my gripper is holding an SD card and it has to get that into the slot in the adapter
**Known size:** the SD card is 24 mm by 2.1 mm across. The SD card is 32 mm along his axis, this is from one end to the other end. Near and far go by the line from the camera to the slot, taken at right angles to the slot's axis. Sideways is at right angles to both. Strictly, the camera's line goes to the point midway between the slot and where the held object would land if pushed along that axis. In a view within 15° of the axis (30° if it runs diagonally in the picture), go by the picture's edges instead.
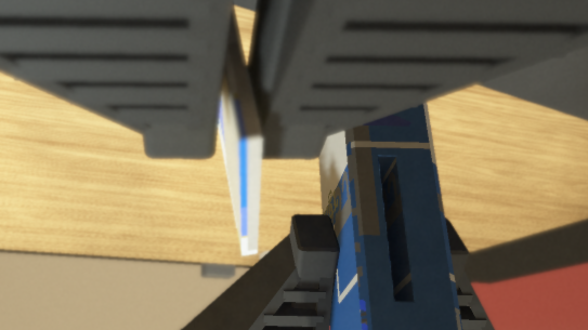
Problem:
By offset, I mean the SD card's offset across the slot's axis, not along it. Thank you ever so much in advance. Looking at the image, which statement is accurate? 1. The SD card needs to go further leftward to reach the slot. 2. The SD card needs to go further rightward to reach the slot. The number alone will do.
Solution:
2
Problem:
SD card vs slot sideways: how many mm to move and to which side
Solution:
24.7 mm, right
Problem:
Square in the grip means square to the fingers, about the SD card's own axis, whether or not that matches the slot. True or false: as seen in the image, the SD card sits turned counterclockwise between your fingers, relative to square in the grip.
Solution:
True
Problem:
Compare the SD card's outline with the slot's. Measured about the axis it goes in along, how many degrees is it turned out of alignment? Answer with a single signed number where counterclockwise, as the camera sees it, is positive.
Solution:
+9.6 degrees
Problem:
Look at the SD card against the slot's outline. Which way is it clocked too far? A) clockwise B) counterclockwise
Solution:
B
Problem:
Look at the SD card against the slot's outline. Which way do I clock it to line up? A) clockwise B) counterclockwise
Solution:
A
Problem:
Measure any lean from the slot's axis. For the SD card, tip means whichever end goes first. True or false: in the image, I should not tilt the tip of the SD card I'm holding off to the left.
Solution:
False
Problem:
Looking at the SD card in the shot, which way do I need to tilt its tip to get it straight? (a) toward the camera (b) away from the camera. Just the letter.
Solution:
a
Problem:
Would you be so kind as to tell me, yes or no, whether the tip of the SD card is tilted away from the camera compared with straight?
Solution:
Yes
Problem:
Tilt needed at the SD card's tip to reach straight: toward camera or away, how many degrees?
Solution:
Toward, 3.3°
